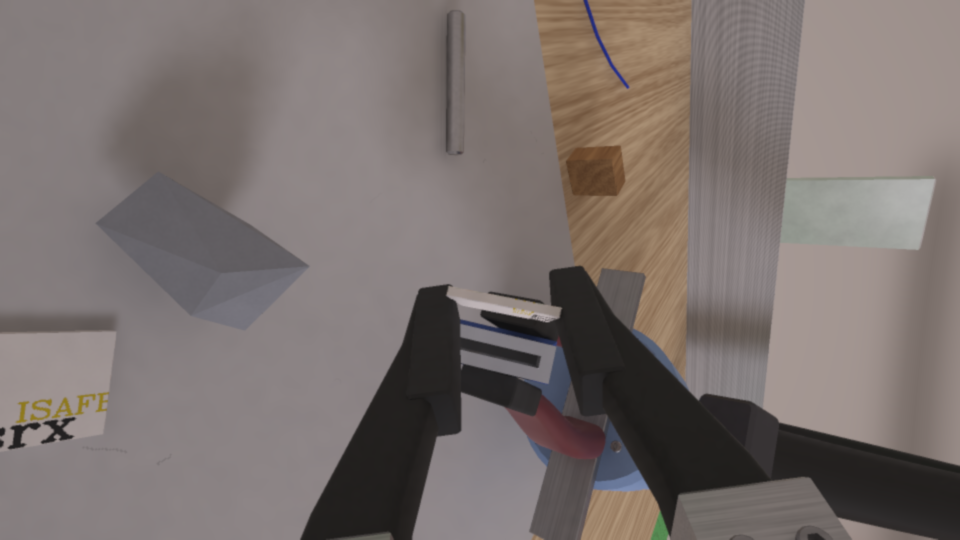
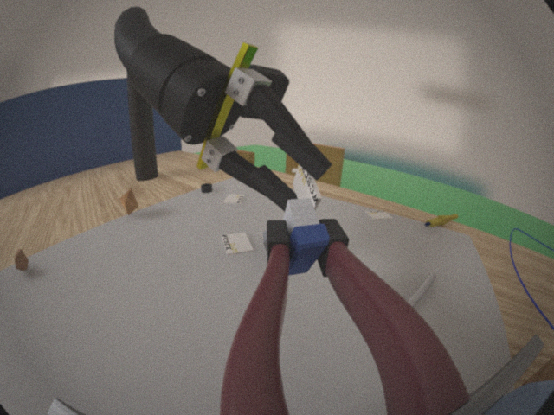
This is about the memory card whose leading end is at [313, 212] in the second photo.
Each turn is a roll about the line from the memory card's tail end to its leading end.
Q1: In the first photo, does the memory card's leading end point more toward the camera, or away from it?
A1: Away

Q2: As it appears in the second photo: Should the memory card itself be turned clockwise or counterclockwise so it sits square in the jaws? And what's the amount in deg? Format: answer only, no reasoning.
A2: 19° clockwise
